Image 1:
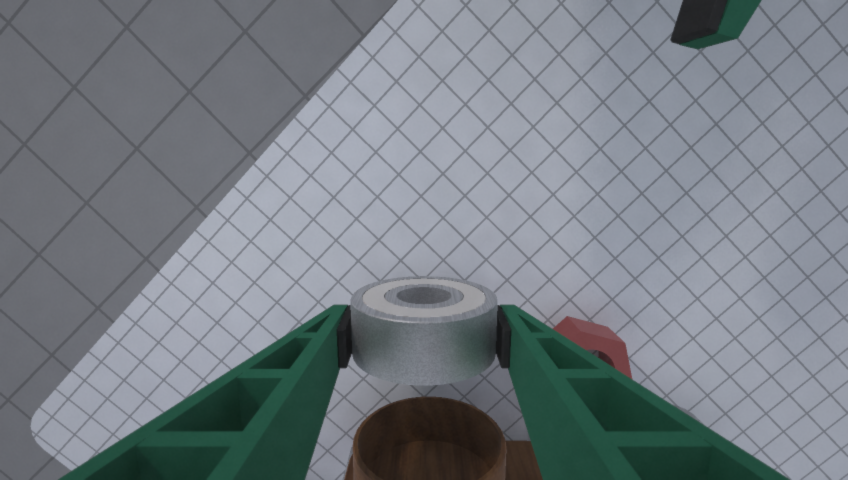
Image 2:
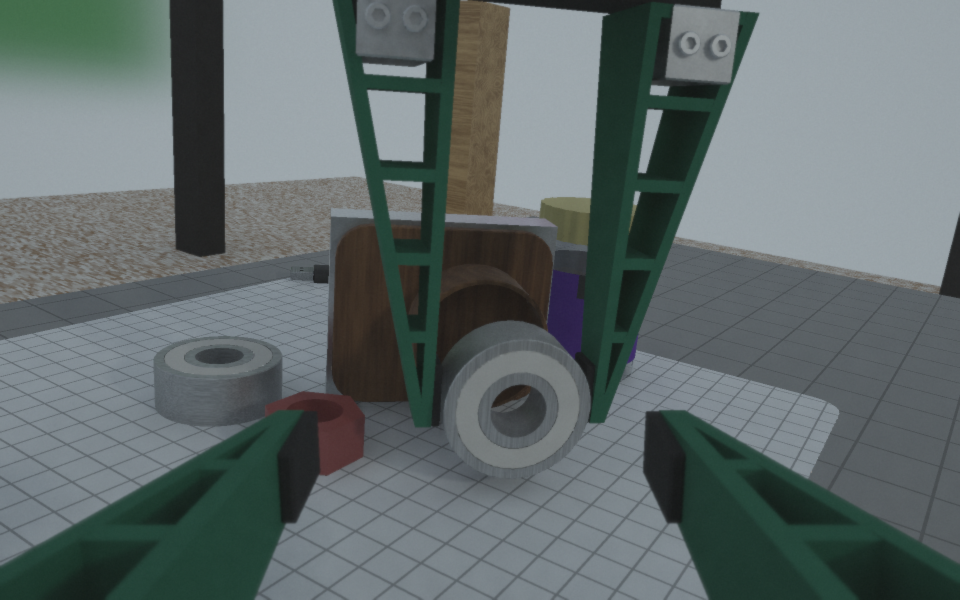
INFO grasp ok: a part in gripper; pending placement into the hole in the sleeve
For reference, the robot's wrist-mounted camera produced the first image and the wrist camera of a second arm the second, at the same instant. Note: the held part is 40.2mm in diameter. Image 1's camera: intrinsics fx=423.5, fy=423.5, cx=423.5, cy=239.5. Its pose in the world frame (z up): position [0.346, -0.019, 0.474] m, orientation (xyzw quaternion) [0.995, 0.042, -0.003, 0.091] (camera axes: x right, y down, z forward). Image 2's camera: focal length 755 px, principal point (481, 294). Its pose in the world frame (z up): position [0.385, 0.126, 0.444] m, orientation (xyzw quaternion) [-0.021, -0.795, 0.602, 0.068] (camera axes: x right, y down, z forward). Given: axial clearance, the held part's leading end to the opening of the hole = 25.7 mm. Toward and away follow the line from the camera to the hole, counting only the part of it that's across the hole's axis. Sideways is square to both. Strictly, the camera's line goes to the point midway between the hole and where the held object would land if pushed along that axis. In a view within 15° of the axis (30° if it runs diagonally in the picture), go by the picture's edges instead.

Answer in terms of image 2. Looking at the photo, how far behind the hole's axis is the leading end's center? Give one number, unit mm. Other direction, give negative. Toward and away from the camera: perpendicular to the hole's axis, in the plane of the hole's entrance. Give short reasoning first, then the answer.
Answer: Image 2: leading end at (505, 387), hole at (482, 346)
Image 1: leading end at (423, 348), hole at (429, 436)
Let g be the gap along the axis, d the offset away from image 2's camera, and s the offset to the right in image 2
s ≈ -0.3 mm
In image 2 it looks 13.3 mm out along the axis: 0.39 g + 0.92 d = 13.3
In image 1 it looks 22.7 mm out along the axis: 0.82 g + 0.49 d - 0.32 s = 22.7
Solving: g = 25.3 mm, d = 3.7 mm
Answer: 3.7

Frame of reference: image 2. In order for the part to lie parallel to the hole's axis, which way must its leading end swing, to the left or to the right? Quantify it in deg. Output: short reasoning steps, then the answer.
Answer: Leading end at (505, 387)
10 mm back along its center line: (513, 402)
If it were straight, that would be at (513, 402)
The difference has a component of 0.0 px to the right
At about 3.68 px/mm, that's 0.0 / 3.68 = 0.0 mm
Its rear end leans asin(0.0 / 10) = 0° that way
Answer: 0°
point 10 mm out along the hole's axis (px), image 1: (429, 405)
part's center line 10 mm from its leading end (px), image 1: (424, 315)
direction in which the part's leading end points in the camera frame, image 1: [0.00, 0.98, 0.18]
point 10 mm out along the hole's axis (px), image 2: (489, 358)
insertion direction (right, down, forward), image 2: [-0.20, -0.28, 0.94]
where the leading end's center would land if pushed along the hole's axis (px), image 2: (486, 355)
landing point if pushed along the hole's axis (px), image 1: (423, 430)
